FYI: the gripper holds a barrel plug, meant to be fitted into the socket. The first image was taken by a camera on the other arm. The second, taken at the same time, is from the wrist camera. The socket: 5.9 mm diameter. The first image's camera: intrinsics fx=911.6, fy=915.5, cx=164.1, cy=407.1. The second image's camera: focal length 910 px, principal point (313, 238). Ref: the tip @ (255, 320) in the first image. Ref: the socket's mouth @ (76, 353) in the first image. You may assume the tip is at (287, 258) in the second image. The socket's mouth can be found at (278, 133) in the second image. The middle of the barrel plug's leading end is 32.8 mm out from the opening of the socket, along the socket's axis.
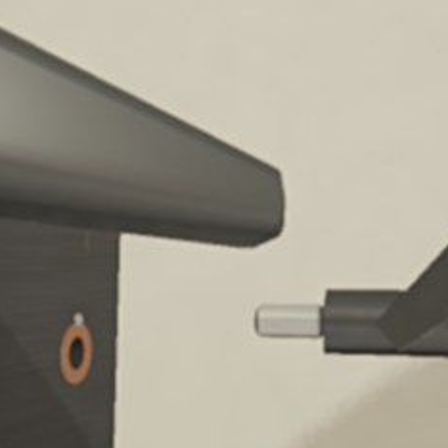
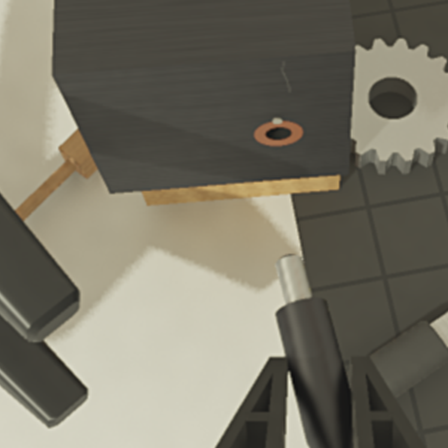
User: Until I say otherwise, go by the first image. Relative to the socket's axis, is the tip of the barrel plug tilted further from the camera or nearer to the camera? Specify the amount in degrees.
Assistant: 9 degrees nearer
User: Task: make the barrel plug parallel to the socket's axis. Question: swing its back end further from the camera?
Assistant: no
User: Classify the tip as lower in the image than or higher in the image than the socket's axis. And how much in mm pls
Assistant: 7.9 mm higher
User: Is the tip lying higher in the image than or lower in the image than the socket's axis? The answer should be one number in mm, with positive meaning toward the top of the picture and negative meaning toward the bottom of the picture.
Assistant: 7.9
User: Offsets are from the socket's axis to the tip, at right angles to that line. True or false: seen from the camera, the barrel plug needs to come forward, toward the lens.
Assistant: False
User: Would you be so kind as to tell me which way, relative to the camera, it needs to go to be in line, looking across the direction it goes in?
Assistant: Away from the camera
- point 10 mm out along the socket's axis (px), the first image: (127, 358)
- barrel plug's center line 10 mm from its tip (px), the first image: (318, 321)
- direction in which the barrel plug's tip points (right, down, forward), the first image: [-0.97, -0.04, 0.26]
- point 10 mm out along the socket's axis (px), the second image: (281, 174)
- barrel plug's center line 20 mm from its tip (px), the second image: (312, 352)
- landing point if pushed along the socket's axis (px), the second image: (276, 114)
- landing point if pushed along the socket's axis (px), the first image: (77, 307)
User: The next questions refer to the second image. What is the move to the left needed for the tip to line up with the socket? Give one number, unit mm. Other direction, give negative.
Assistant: -0.2
